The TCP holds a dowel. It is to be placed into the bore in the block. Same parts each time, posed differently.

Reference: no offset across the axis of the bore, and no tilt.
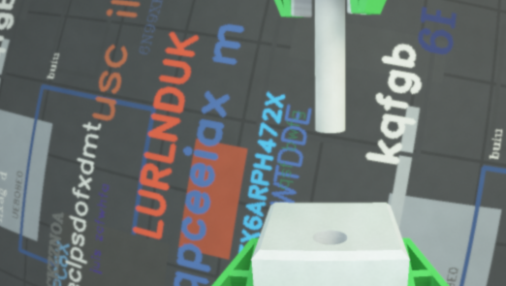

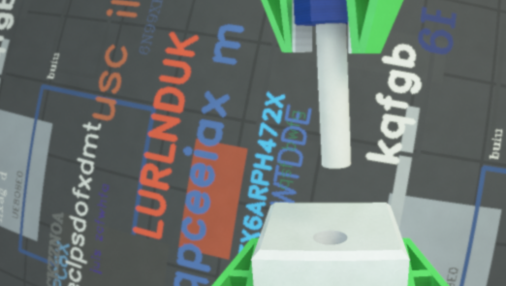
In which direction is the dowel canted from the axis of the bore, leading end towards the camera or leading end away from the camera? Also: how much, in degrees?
0 degrees
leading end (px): x=336, y=164
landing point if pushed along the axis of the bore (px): x=336, y=236
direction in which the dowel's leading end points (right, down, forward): [0.04, 0.99, 0.14]

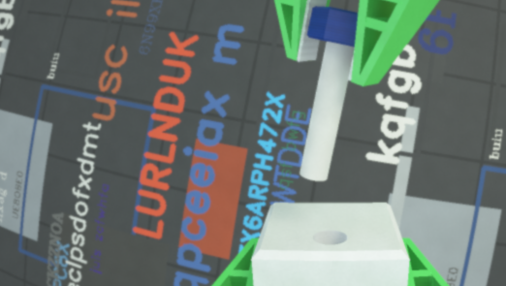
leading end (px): x=313, y=175
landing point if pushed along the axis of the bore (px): x=314, y=230
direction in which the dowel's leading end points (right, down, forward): [-0.20, 0.97, 0.14]

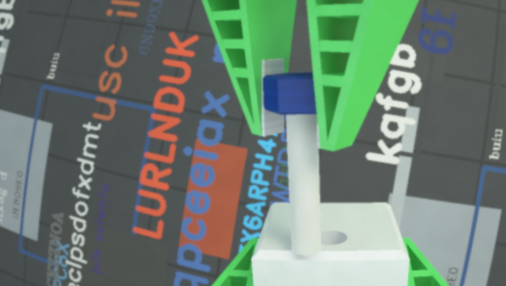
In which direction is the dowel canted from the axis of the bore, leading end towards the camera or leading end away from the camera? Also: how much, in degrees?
towards, 1 degree
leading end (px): x=306, y=248
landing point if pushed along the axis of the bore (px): x=306, y=249
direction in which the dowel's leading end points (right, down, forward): [0.02, 0.99, 0.13]

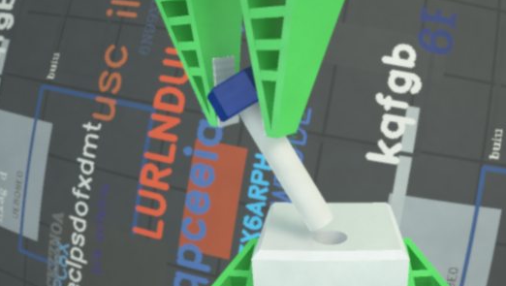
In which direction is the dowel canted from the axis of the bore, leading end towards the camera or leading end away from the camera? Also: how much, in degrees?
towards, 4 degrees
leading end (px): x=321, y=222
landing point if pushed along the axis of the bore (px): x=321, y=239
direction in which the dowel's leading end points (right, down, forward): [0.50, 0.86, 0.08]

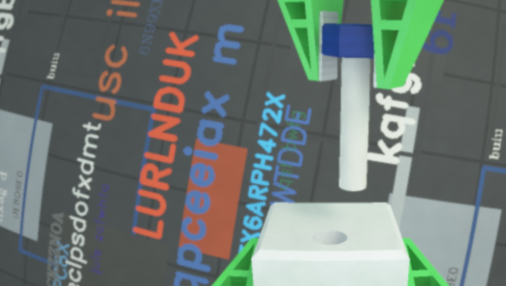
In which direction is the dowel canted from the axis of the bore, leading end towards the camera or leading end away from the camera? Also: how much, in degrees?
away, 2 degrees
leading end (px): x=352, y=185
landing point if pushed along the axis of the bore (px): x=352, y=227
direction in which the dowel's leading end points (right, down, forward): [-0.02, 0.98, 0.18]

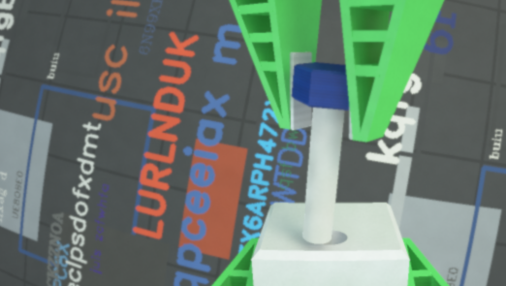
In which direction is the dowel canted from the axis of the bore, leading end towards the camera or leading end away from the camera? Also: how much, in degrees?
away, 4 degrees
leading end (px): x=317, y=236
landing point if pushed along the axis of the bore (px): x=317, y=244
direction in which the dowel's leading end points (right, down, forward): [-0.09, 0.97, 0.21]
